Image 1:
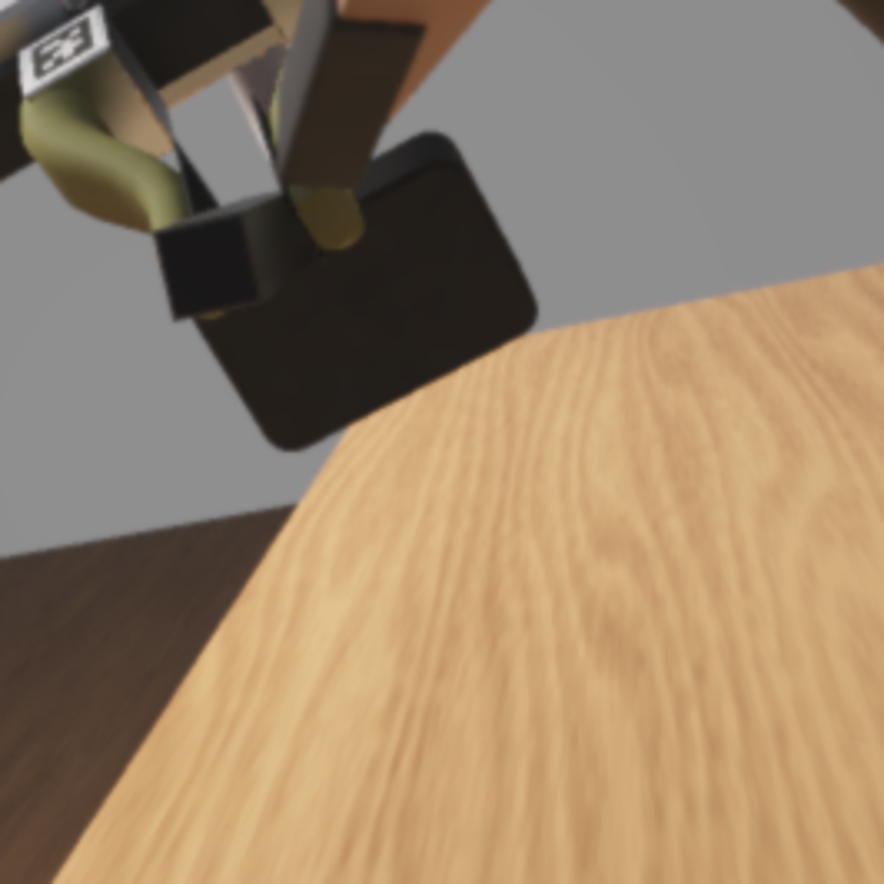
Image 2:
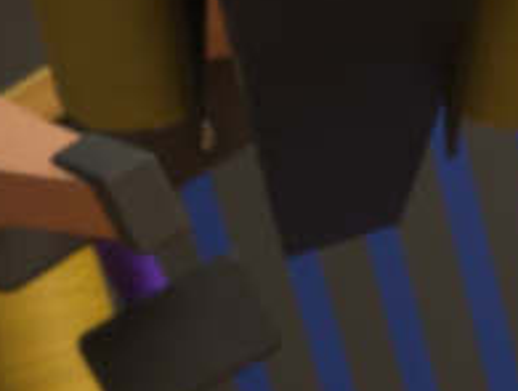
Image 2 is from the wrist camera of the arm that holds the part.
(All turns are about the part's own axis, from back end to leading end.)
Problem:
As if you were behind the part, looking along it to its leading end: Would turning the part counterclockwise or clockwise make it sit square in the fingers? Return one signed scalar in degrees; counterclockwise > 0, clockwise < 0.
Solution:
-16
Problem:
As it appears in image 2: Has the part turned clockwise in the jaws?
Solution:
No
